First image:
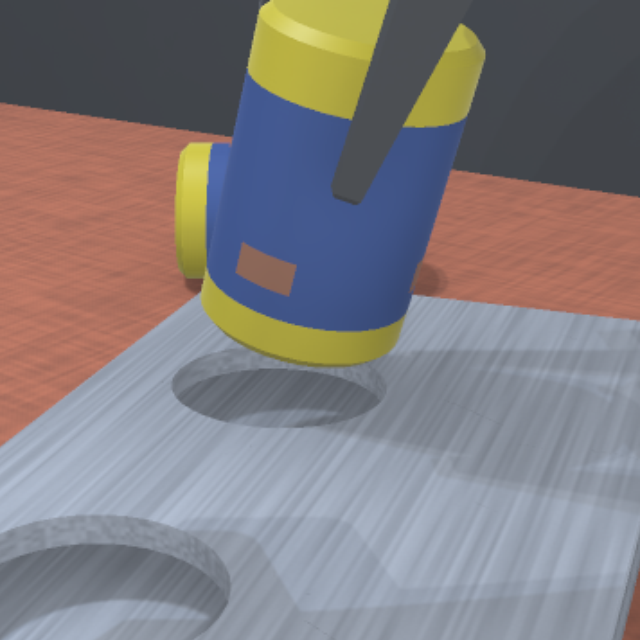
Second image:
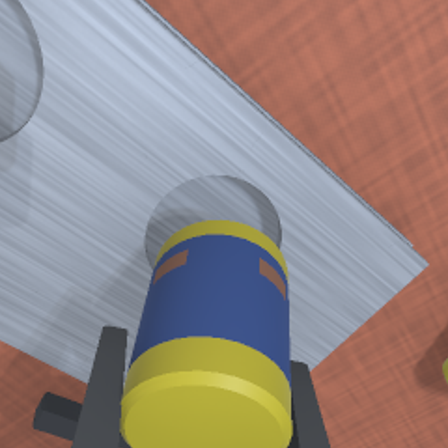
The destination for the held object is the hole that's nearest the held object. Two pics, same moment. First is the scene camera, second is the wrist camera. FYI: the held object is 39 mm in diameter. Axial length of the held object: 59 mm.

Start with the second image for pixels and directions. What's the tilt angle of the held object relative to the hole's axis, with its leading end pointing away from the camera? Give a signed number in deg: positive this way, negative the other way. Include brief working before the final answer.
Leading end at (221, 274)
50 mm back along its center line: (206, 406)
If it were straight, that would be at (244, 384)
The difference has a component of 17.8 px away from the camera
At about 3.27 px/mm, that's 17.8 / 3.27 = 5.4 mm
Its tail end leans asin(5.4 / 50) = 6° that way, so its leading end points toward the camera
Answer: -6
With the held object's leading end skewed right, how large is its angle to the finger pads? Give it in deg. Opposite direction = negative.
8
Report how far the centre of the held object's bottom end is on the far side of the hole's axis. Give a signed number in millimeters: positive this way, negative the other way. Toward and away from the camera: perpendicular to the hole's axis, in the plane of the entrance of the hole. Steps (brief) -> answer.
The second image: leading end at (221, 274), hole at (213, 243)
The first image: leading end at (297, 321), hole at (277, 383)
Let g be the gap along the axis, d the offset away from the second image's camera, and s the offset to the right in the second image
s ≈ 0.2 mm
In the second image it looks 9.1 mm out along the axis: 0.44 g + 0.9 d = 9.1
In the first image it looks 12.1 mm out along the axis: 0.92 g + 0.2 d + 0.33 s = 12.1
Solving: g = 12.2 mm, d = 4.2 mm
Answer: 4.2
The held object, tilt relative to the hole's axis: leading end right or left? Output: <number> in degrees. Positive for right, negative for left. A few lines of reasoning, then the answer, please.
Leading end at (221, 274)
50 mm back along its center line: (206, 406)
If it were straight, that would be at (244, 384)
The difference has a component of 43.1 px left
At about 4.39 px/mm, that's 43.1 / 4.39 = 9.8 mm
Its tail end leans asin(9.8 / 50) = 11° that way, so its leading end points right
Answer: 11
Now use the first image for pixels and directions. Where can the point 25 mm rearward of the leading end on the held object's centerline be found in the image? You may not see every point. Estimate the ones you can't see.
(327, 203)
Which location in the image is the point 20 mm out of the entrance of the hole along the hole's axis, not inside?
(280, 287)
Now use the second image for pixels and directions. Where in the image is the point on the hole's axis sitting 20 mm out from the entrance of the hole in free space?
(220, 275)
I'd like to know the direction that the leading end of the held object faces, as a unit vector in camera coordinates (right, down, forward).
[0.08, -0.73, 0.68]
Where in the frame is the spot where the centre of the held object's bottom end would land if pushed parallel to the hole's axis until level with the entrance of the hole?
(217, 255)
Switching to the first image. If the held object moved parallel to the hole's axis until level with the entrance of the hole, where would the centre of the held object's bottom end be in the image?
(295, 379)
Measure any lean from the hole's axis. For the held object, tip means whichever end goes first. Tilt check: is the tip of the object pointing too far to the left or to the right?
left
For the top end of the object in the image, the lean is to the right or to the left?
right
